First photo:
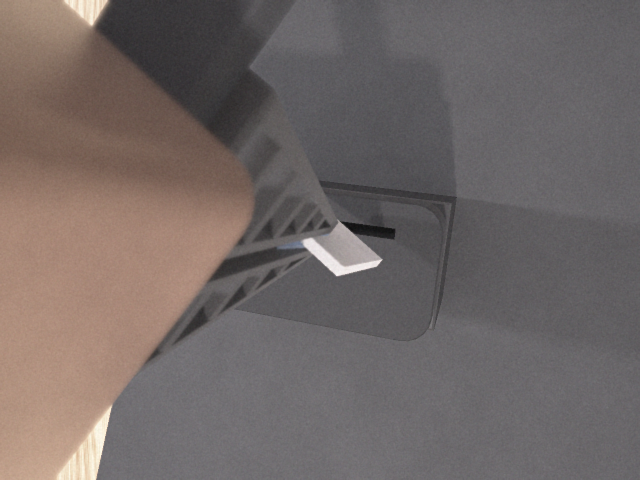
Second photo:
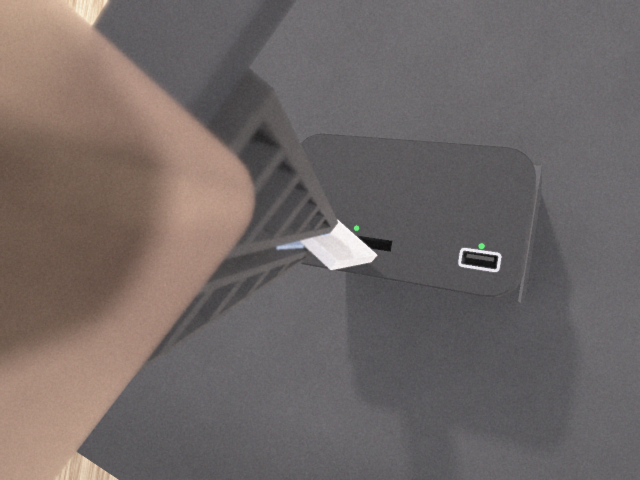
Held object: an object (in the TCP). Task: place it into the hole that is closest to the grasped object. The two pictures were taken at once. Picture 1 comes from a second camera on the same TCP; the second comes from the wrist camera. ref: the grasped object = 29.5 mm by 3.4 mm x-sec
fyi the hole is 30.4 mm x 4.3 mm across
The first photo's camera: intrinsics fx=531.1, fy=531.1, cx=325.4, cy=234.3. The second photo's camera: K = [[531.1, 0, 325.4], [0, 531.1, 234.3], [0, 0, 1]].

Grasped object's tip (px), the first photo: (350, 236)
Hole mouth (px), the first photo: (357, 228)
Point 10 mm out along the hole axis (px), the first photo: (351, 231)
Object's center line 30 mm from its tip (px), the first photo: (324, 237)
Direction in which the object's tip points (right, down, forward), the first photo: [0.32, 0.00, 0.95]
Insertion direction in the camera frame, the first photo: [0.27, -0.11, 0.96]
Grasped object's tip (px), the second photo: (345, 232)
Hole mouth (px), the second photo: (354, 240)
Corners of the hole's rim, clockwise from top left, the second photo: (320, 230), (392, 240), (390, 251), (318, 240)
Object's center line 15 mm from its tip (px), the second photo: (333, 232)
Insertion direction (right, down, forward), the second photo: [0.37, 0.11, 0.92]
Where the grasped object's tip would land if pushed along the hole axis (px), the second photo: (355, 235)
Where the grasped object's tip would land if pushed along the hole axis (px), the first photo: (356, 233)

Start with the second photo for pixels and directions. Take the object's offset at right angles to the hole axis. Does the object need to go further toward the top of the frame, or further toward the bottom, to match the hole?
Further toward the bottom

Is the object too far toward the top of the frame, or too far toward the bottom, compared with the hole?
Too far toward the top

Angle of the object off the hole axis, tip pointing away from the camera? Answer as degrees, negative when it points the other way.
5

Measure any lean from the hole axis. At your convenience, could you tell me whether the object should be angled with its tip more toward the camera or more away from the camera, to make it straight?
Toward

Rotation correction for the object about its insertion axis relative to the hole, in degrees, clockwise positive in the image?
-32
